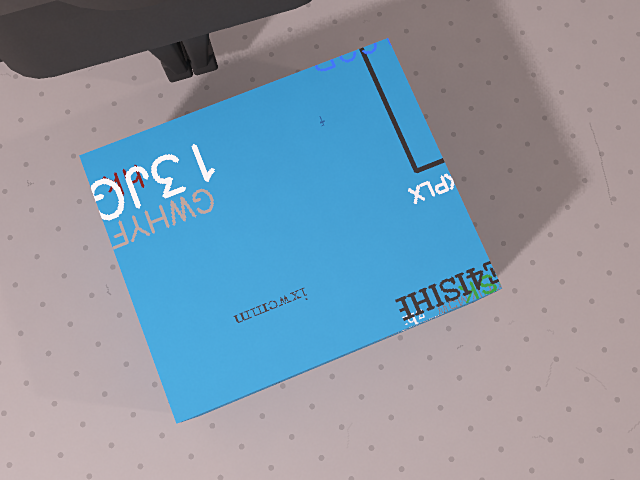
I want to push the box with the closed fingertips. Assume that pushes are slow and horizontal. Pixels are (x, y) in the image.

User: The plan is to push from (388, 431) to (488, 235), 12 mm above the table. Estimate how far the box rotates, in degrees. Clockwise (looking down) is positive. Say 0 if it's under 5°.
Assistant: -21
